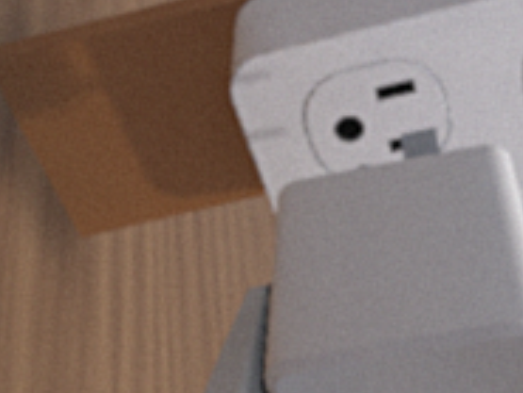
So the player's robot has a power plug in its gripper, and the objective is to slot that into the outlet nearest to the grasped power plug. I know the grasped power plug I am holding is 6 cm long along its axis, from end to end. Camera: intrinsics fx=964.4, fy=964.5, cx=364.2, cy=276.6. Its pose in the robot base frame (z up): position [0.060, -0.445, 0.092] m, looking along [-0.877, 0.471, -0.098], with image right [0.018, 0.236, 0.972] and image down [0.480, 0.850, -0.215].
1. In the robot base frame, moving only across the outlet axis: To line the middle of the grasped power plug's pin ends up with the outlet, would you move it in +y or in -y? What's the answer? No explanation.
+y
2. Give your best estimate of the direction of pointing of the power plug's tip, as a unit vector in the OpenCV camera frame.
[-0.03, -0.64, 0.77]
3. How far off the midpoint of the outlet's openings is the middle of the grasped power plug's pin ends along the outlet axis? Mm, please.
23.6 mm
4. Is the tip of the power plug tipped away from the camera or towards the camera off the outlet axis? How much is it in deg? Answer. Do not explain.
1° away
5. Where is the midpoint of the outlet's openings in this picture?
(377, 122)
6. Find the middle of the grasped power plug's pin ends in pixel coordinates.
(397, 167)
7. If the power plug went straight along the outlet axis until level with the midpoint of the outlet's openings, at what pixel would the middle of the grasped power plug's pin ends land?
(386, 101)
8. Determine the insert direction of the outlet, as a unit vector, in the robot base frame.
[-0.98, -0.21, 0.00]
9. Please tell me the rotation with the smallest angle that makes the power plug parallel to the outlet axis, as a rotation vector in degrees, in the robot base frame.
[0, -2, 1]
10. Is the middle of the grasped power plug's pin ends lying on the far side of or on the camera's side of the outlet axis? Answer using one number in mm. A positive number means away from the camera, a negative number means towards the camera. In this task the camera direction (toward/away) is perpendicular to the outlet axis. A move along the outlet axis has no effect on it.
-4.5
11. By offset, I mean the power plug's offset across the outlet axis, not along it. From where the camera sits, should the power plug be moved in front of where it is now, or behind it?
behind
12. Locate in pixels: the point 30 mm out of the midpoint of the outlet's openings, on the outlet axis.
(390, 210)
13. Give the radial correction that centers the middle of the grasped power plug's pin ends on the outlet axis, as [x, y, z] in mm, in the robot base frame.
[-0.9, 4.2, -2.8]
